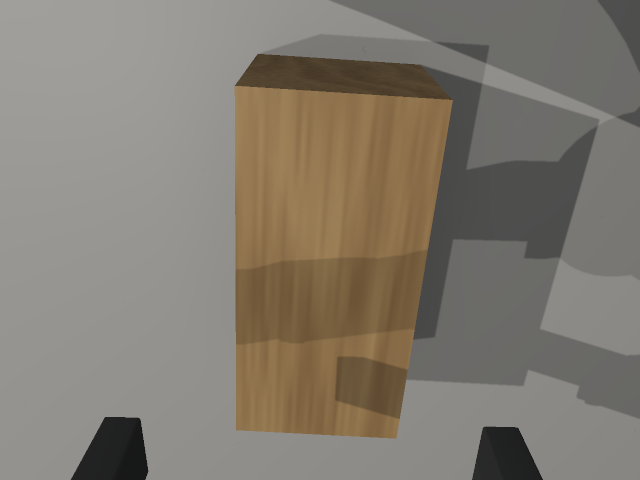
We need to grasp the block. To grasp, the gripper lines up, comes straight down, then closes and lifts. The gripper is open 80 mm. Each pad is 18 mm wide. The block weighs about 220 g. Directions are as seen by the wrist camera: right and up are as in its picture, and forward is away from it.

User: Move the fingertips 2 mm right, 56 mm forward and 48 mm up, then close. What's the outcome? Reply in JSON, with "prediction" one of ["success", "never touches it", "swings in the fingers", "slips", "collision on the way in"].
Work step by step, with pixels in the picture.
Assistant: Open fingertips: [202, 245] and [438, 252]
Their height above the table: 31 mm
Way in: clear.
The fingers overlap it by 24 mm from their tips.
Width at the pads: 56 mm
Once gripped, the pads press on it head-on.
Weight: about 220 g
Center of mass: [327, 248], 2 mm horizontally from the middle of where it's gripped
The pads can hold that.
Answer: {"prediction": "success"}
